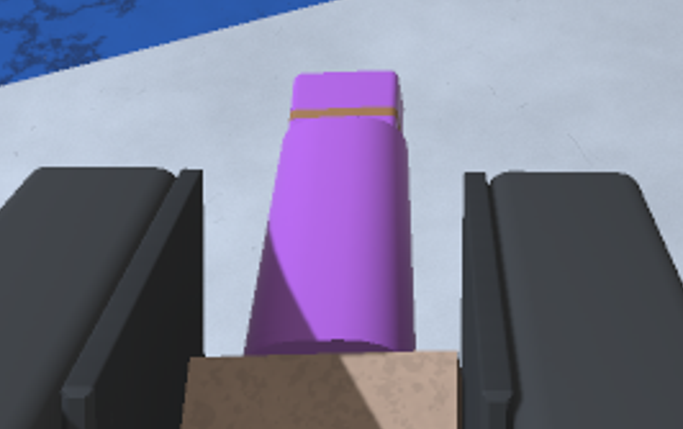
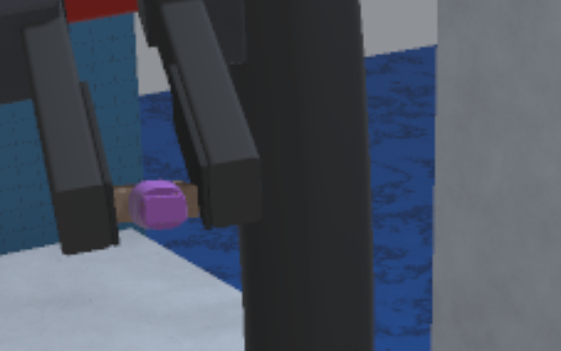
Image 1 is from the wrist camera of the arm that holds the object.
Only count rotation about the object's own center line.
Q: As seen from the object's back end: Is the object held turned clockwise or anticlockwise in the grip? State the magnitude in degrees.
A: anticlockwise, 6°
